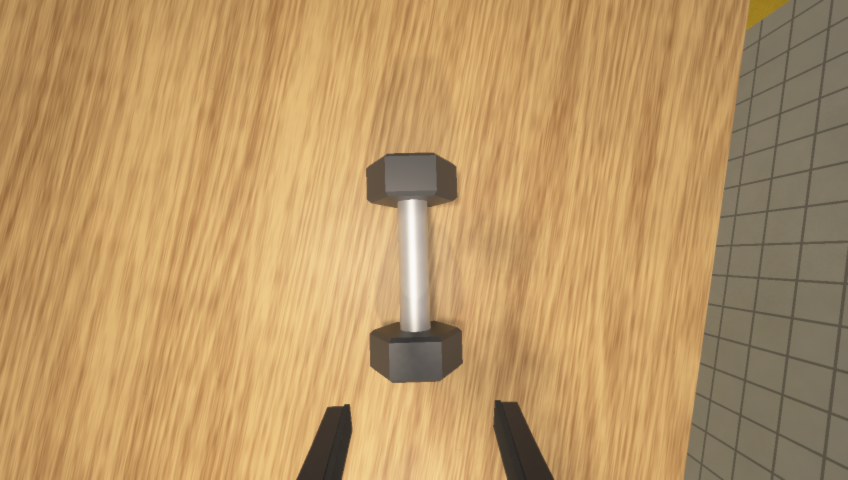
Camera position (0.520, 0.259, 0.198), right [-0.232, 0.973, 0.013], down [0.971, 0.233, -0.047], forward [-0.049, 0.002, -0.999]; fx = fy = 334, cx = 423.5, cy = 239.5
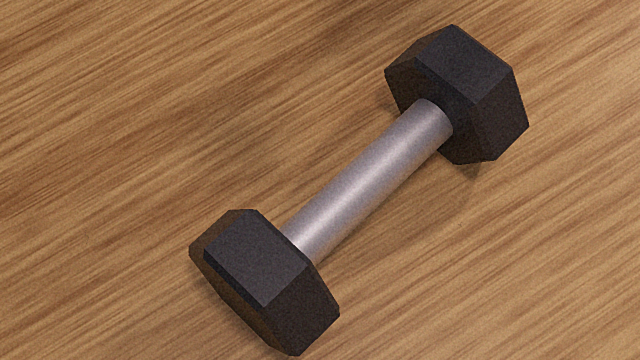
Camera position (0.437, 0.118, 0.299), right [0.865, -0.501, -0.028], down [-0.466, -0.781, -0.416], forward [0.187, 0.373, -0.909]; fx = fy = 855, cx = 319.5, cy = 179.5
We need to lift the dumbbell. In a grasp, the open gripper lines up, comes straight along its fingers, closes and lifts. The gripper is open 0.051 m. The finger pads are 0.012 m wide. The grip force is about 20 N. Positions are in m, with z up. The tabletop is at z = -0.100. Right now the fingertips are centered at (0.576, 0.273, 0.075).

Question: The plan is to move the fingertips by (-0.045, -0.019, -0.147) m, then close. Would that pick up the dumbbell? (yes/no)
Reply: yes
